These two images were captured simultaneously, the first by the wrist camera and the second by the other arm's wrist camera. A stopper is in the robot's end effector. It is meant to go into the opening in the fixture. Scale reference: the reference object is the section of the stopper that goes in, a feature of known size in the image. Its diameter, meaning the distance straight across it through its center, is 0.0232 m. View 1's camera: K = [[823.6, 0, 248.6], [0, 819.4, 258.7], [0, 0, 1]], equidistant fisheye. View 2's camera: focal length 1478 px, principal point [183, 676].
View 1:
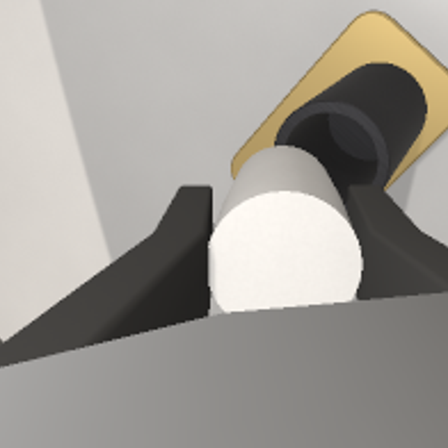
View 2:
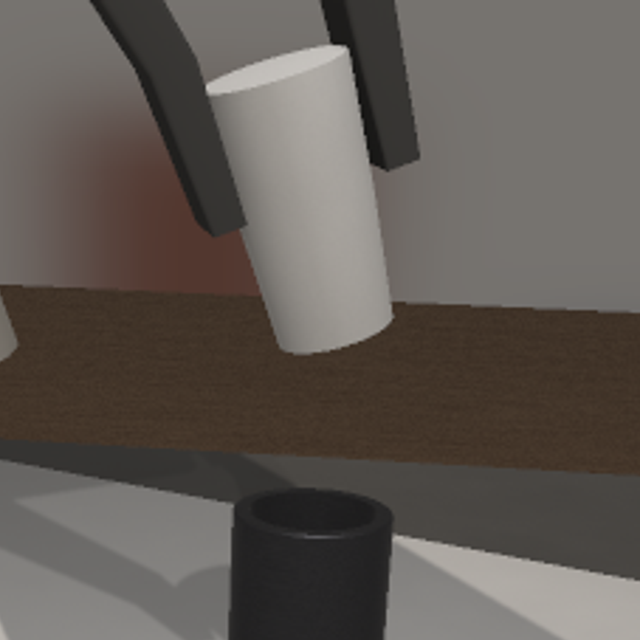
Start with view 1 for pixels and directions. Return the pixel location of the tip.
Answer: [282, 193]
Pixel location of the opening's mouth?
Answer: [330, 159]
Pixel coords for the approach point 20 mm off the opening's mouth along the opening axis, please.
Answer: [308, 182]
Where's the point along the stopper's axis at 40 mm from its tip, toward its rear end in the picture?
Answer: [283, 258]
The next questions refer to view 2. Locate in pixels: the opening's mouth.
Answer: [313, 510]
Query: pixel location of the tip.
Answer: [335, 329]
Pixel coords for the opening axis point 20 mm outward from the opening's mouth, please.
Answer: [319, 402]
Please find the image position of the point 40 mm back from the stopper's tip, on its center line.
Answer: [279, 94]
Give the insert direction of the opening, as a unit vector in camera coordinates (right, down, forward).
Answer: [-0.02, 0.91, 0.40]
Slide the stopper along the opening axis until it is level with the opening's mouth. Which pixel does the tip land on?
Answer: [324, 512]
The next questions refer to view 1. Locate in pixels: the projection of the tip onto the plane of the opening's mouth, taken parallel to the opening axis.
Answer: [323, 153]
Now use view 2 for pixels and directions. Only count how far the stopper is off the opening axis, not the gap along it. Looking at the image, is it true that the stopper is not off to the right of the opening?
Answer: No
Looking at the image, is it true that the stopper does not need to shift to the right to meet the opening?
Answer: Yes
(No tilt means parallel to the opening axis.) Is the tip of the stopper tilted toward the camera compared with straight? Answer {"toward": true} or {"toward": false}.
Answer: {"toward": false}
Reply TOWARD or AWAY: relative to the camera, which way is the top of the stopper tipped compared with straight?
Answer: TOWARD
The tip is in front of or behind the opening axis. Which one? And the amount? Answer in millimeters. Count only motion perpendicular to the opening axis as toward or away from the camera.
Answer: in front, 1 mm
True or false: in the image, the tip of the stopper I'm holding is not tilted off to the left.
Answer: True
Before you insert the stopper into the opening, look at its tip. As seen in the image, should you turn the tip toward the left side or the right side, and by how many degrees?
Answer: The left side, 16 degrees
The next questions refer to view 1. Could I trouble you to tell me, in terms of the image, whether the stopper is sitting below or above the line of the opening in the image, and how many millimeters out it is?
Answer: Above, 1 mm
